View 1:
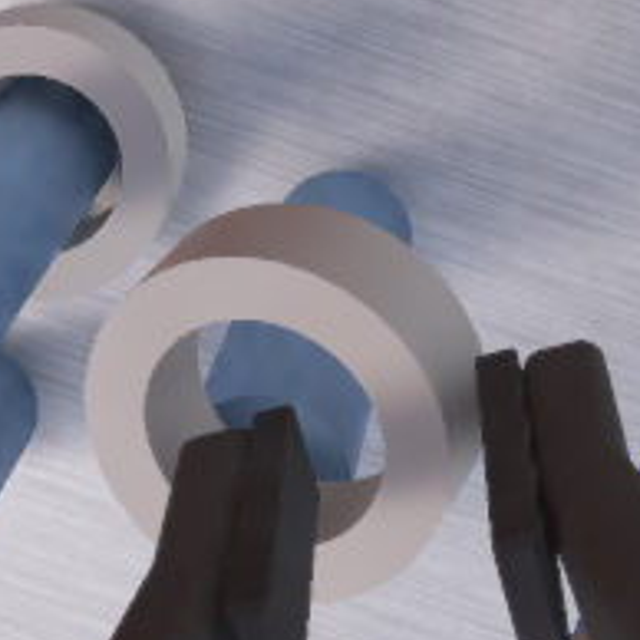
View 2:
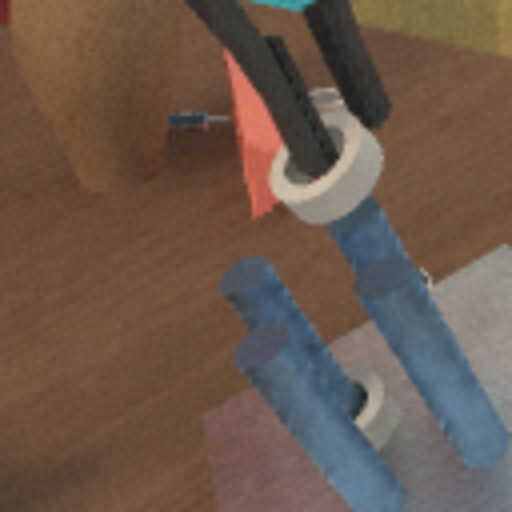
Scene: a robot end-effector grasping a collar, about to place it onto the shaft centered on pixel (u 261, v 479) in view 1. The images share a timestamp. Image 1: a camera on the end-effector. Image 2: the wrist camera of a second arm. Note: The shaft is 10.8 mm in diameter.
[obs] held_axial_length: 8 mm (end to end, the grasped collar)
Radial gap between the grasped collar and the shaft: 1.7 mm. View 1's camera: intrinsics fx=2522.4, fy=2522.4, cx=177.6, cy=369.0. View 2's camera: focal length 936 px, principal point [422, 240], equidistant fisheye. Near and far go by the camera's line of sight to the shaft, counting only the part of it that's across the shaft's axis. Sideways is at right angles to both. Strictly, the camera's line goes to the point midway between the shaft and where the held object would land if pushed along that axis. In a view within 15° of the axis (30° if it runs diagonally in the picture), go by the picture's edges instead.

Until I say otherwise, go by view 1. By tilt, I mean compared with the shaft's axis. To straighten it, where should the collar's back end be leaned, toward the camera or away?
It should be leaned toward the camera.

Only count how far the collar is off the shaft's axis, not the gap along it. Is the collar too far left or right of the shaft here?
right

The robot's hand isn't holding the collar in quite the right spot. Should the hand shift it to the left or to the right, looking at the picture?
It should shift it to the left.

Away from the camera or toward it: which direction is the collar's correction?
Away from the camera.

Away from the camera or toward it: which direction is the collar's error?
Toward the camera.

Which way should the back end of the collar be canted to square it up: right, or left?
It should be canted right.

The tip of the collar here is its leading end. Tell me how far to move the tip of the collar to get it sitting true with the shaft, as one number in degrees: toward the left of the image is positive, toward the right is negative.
11°
